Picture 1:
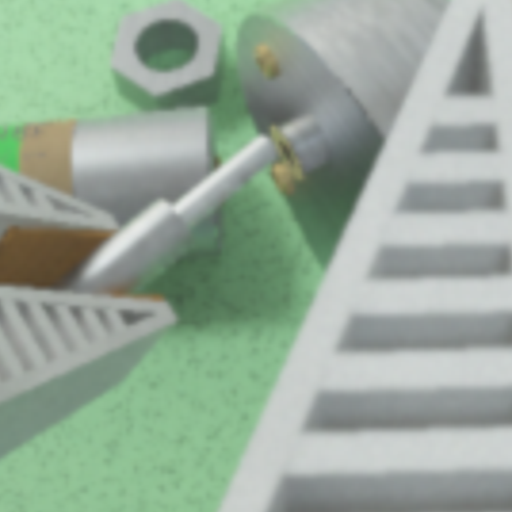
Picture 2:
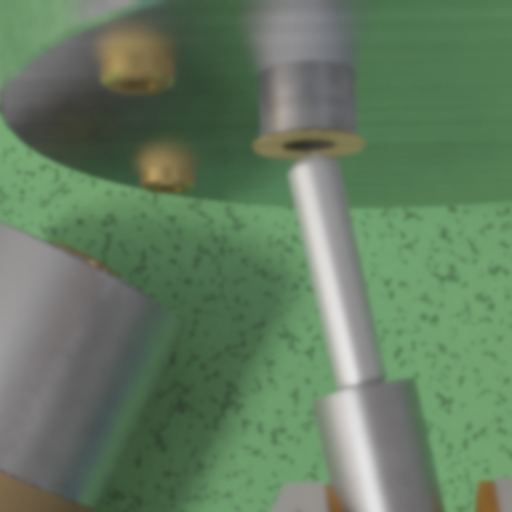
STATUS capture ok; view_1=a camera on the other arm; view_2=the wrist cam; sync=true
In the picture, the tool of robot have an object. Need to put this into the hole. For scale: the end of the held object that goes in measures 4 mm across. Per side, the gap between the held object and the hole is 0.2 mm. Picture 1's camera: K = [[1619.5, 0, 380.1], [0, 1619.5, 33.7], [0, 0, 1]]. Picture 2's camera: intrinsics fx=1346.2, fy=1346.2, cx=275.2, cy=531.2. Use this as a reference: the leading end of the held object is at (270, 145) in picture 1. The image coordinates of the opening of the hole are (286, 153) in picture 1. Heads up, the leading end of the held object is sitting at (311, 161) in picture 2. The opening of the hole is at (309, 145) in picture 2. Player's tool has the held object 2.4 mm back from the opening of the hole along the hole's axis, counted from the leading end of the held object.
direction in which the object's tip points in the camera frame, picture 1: [0.71, -0.58, 0.40]
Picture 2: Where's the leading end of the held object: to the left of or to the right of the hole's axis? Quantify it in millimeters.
right, 0.2 mm
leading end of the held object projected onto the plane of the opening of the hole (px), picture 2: (310, 130)
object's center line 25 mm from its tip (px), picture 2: (383, 478)
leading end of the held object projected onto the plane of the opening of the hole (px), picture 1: (284, 137)
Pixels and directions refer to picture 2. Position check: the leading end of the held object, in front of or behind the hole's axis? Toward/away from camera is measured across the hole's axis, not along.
in front
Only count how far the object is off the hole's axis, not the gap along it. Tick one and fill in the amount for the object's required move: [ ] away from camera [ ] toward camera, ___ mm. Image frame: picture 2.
Away from camera, 4.5 mm
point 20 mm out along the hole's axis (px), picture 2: (314, 395)
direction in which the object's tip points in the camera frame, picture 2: [-0.22, -0.97, -0.02]
